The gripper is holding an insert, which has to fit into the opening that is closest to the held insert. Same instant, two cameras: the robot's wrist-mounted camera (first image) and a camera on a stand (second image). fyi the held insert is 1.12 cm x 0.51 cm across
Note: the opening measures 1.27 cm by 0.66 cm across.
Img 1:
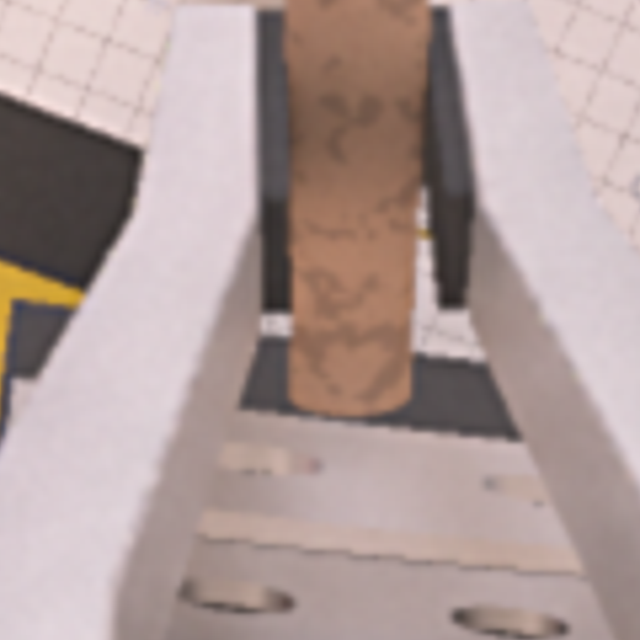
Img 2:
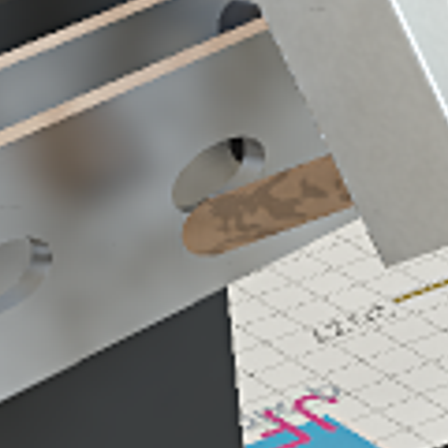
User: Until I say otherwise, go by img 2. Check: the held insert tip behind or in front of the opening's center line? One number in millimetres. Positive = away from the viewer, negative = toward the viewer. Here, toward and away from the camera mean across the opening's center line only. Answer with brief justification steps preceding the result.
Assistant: Img 2: leading end at [217, 225], opening at [218, 175]
Img 1: leading end at [350, 395], opening at [259, 458]
Let g be the gap along the axis, d the offset away from img 2's camera, and s the offset downward in img 2
s ≈ 4.6 mm
In img 2 it looks 1.3 mm out along the axis: 0.73 g + 0.68 d - 0.01 s = 1.3
In img 1 it looks 7.3 mm across the axis (right is positive): -0.92 d + 0.39 s = 7.3
Solving: g = 7.4 mm, d = -6.0 mm
Answer: -6.0
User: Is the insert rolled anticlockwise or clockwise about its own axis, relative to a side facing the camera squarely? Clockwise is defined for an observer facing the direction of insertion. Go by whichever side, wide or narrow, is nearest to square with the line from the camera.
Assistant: anticlockwise
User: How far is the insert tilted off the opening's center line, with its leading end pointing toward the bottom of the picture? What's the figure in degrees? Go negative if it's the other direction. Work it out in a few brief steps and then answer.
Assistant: Leading end at [217, 225]
10 mm back along its center line: [296, 196]
If it were straight, that would be at [294, 249]
The difference has a component of 51.9 px toward the top of the picture
At about 10.93 px/mm, that's 51.9 / 10.93 = 4.7 mm
Its rear end leans asin(4.7 / 10) = 28° that way, so its leading end points toward the bottom of the picture
Answer: 28
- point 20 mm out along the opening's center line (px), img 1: [296, 259]
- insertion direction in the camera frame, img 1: [-0.18, 0.96, 0.21]
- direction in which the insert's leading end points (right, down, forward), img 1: [0.00, 0.78, 0.63]
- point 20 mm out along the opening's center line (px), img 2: [370, 221]
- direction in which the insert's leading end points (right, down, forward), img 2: [-0.74, 0.31, 0.60]
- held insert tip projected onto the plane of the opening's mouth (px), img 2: [163, 207]
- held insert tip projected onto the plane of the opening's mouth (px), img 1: [336, 465]
